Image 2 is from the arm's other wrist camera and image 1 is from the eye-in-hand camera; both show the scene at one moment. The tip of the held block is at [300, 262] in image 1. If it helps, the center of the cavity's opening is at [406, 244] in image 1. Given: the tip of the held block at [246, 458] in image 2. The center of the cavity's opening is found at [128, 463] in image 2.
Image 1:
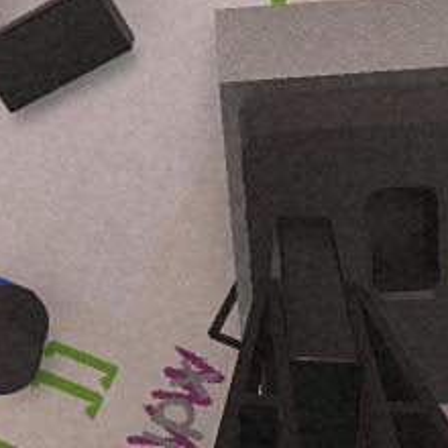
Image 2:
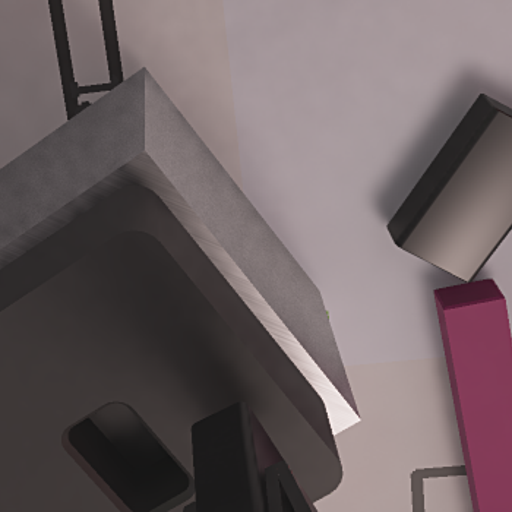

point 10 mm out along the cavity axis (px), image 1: [421, 282]
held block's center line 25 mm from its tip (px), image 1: [318, 389]
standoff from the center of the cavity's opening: 8.0 mm
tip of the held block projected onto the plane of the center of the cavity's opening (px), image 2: [240, 420]
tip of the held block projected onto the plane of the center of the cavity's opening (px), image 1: [294, 233]
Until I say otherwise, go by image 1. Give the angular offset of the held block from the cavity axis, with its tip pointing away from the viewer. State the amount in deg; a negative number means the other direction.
-2
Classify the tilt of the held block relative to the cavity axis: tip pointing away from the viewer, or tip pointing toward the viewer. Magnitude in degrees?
toward, 2°
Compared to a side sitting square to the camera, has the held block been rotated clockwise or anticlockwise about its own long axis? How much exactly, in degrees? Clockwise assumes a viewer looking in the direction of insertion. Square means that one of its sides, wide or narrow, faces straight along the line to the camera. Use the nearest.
clockwise, 10°
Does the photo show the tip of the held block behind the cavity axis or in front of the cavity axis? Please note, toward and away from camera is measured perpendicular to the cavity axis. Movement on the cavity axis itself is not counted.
in front
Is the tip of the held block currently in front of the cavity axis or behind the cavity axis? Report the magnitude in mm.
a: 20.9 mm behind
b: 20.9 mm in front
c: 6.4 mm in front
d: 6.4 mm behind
c
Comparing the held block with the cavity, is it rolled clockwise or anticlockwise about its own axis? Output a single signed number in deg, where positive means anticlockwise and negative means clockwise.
-6
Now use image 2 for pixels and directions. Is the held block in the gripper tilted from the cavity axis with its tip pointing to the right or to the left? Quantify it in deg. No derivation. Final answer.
0°
